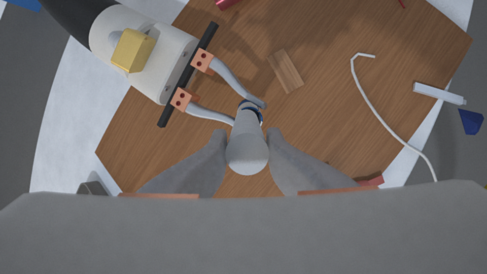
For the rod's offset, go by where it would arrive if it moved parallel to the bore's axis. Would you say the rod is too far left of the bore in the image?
Yes
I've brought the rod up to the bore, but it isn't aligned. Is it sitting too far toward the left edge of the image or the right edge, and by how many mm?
The left edge, 2.1 mm
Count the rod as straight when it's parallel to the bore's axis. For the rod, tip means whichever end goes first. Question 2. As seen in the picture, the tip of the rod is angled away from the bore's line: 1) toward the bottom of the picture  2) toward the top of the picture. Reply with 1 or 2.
1
